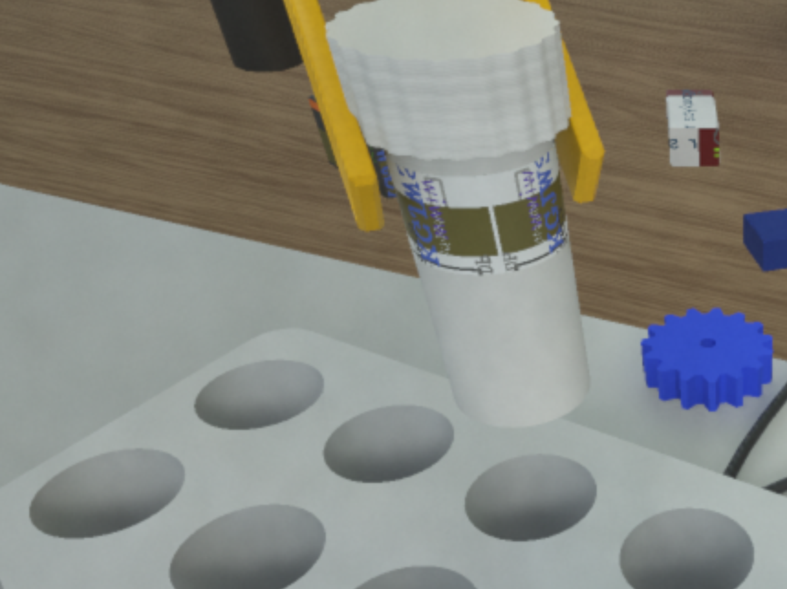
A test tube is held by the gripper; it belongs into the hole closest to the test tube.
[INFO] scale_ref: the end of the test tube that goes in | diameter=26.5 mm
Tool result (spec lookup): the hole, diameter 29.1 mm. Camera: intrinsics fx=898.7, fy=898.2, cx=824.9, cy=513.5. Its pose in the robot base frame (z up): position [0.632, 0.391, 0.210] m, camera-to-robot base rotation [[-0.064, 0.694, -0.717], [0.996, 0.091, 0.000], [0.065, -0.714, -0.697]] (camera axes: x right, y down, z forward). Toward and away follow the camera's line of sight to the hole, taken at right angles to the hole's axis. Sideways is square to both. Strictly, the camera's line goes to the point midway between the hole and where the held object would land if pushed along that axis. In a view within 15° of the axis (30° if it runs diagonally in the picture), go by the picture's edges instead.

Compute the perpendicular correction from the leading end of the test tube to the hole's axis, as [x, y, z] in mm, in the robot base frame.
[-1.9, -4.2, 0.0]

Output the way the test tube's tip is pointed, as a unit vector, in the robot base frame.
[0.00, 0.01, -1.00]

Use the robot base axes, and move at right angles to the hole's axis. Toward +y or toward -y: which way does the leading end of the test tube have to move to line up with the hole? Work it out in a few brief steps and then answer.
Move to the right ≈ -3.0 mm, along [-0.41, 0.91, 0.00]
Move away from the viewer ≈ 3.5 mm, along [-0.91, -0.41, 0.00]
y: -3.0 × 0.91 + 3.5 × -0.41 = -4.2 mm
So: -y

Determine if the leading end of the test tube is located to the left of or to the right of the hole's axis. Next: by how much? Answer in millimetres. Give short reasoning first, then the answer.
Tip at (524, 390), hole at (531, 495)
Gap along the axis ≈ 31.6 mm
Pushed straight in, it lands at (547, 502)
Its miss has a component of 13.9 px to the right
Scale that way ≈ 4.59 px/mm
Offset = 13.9 / 4.59 = 3.0 mm
So: right, 3.0 mm

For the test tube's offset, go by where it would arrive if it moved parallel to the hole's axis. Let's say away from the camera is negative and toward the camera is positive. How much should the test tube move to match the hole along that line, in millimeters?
-3.5 mm

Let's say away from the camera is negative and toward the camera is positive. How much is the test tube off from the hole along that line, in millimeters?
+3.5 mm
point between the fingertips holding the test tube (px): (485, 194)
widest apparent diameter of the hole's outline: 133 px
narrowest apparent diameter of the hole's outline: 85 px
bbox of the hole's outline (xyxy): [464, 454, 596, 541]
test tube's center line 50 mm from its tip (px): (471, 142)
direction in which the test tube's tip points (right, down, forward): [-0.06, 0.72, 0.70]
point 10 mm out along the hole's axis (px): (524, 462)
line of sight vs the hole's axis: 48°
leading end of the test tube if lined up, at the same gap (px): (506, 382)
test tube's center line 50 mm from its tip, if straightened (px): (472, 143)
